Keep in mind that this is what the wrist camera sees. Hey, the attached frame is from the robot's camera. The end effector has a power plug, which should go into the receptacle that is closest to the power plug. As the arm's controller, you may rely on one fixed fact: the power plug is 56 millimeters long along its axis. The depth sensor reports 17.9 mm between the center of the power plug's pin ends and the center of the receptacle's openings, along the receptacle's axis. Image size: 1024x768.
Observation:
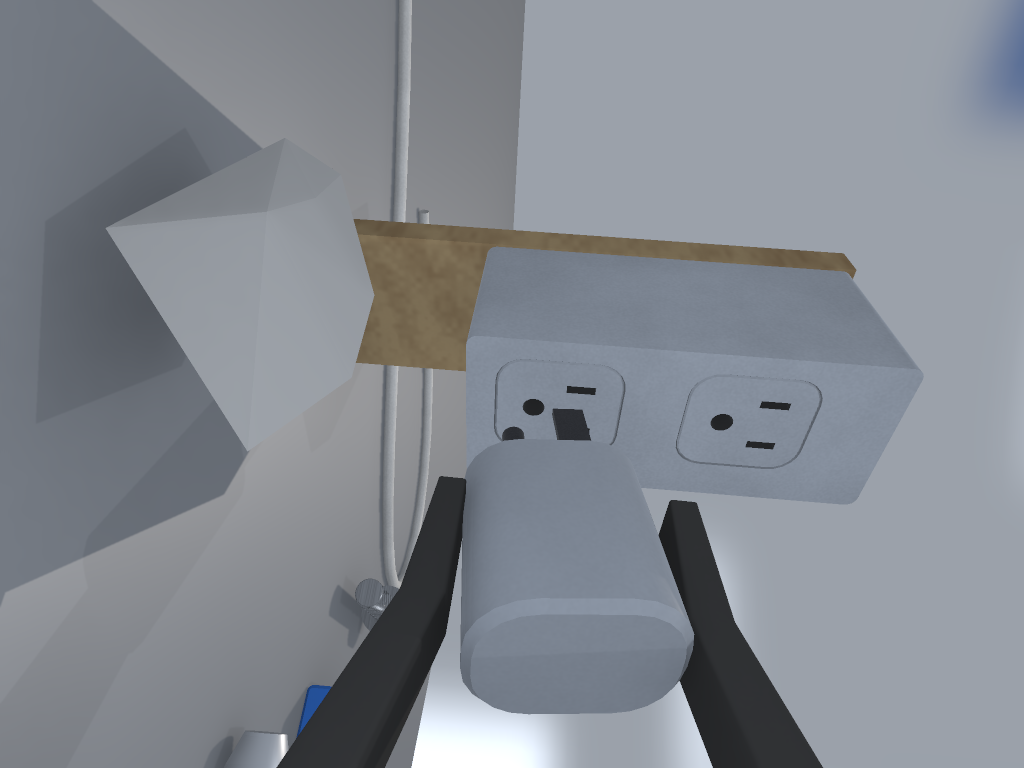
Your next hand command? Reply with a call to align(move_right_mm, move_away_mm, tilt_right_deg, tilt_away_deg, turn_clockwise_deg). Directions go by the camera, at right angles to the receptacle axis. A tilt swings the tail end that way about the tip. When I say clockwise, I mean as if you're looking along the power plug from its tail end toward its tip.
align(3.7, 7.3, -7, 7, -2)
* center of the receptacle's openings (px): (557, 409)
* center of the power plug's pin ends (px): (540, 435)
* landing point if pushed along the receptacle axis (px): (543, 384)
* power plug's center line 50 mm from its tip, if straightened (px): (527, 654)
